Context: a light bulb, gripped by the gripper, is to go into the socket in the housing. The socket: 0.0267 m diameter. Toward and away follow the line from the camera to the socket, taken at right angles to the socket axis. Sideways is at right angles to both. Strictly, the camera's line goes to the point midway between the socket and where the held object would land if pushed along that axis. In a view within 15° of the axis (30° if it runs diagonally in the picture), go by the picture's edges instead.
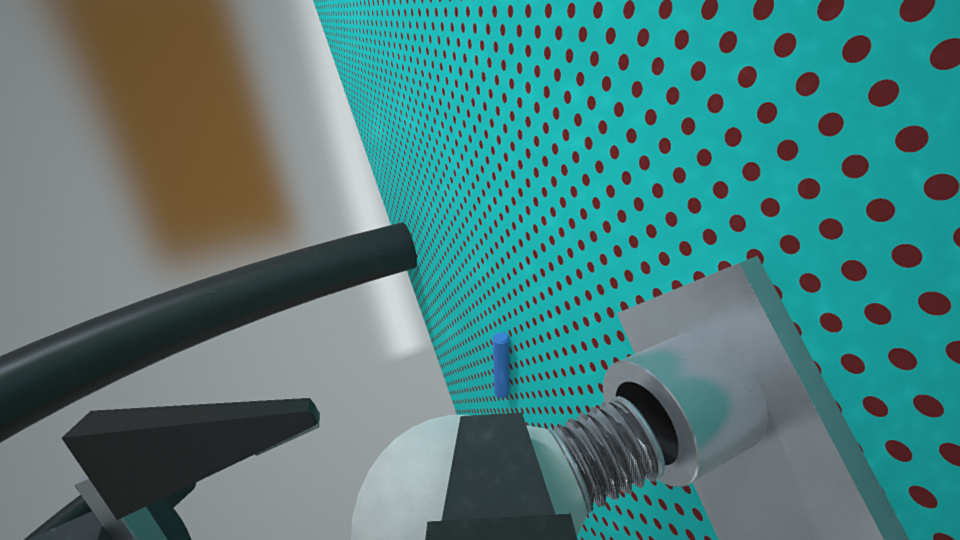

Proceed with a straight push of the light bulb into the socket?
No. Tilt the light bulb's tail end 12 degrees to the near side, pivoting on its leading end. Move the light bulb 2.3 mm toward the top of the picture. Then push it straight in.

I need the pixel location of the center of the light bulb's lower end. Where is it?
(639, 434)

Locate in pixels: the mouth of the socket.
(644, 422)

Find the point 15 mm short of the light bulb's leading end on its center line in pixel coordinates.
(596, 455)

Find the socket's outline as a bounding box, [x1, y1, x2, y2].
[615, 381, 678, 465]

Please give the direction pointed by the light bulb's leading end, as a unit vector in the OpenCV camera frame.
[0.92, -0.36, 0.16]

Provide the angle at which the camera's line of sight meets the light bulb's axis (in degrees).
71

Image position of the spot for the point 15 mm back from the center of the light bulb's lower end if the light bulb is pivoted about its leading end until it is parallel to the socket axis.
(600, 454)

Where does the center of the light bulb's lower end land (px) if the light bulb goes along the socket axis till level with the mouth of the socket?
(648, 429)
